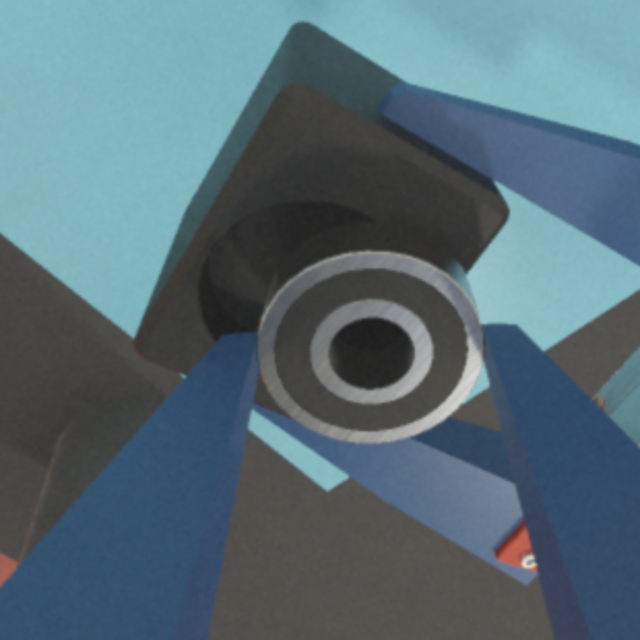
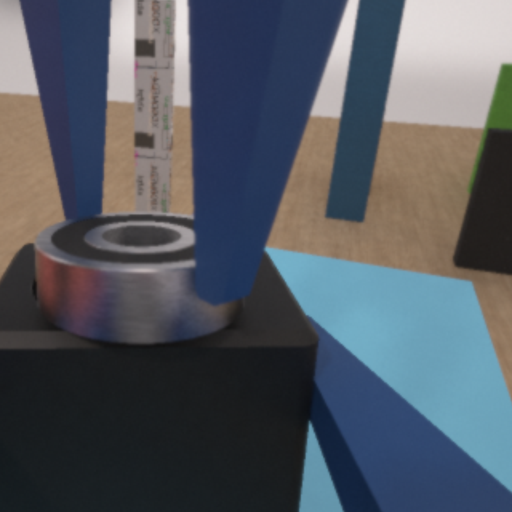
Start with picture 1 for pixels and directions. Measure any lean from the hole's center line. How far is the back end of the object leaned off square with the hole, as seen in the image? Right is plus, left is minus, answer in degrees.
-3°
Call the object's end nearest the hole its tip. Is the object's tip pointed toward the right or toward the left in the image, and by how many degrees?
Toward the right, 3°
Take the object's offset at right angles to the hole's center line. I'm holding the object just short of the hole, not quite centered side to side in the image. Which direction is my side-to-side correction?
Leftward.
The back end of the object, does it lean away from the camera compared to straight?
No
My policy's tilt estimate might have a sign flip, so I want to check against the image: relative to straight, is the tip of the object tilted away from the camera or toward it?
The tip is tilted away from the camera.
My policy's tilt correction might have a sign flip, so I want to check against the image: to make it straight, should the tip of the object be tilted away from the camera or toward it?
The tip should be tilted toward the camera.
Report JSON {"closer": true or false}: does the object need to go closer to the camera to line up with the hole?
{"closer": true}
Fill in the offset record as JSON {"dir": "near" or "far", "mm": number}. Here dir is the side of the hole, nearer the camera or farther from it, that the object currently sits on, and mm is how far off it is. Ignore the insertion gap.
{"dir": "far", "mm": 4}
